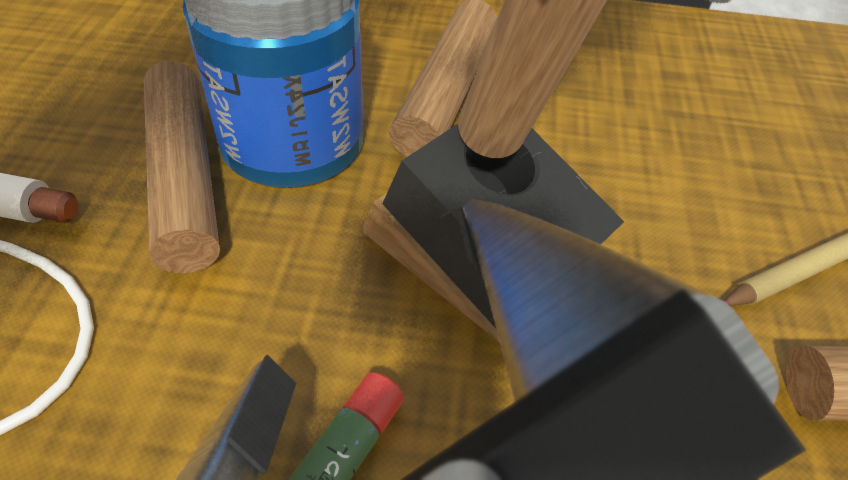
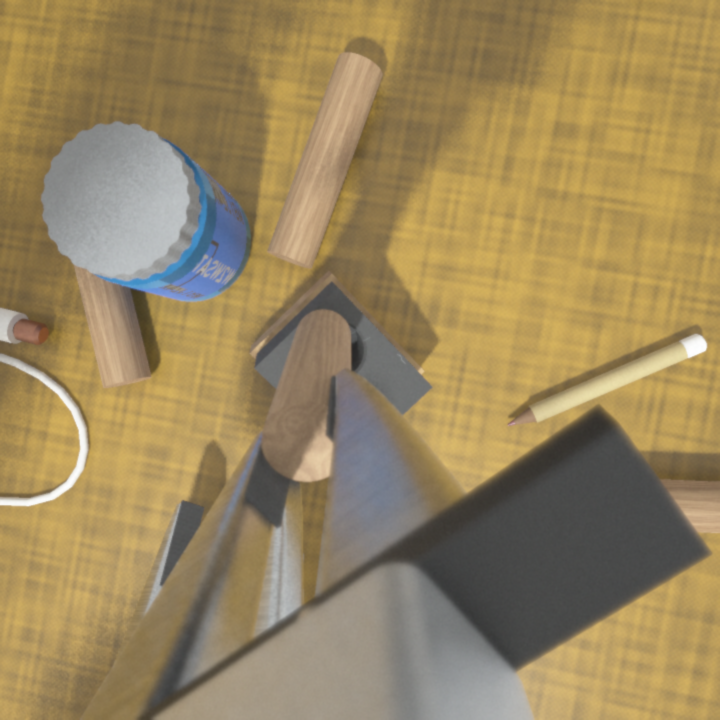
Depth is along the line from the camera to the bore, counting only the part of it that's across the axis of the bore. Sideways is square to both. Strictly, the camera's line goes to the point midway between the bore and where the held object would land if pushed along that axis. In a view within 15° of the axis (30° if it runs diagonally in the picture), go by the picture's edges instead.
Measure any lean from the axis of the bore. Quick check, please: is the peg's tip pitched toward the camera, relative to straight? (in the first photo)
No
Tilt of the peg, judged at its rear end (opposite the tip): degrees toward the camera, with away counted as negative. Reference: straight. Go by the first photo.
7.7°
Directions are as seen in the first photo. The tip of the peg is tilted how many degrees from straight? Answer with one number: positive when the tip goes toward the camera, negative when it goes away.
-7.7°
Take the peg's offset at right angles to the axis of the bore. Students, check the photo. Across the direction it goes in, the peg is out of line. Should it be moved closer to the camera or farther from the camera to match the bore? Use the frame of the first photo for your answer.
Closer
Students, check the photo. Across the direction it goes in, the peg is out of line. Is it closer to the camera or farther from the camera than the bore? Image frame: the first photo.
Farther
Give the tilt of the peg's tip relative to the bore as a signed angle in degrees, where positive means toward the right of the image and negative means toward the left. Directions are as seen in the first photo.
+3.5°
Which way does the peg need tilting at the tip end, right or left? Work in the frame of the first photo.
Left
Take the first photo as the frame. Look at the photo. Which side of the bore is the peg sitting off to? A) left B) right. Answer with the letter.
A
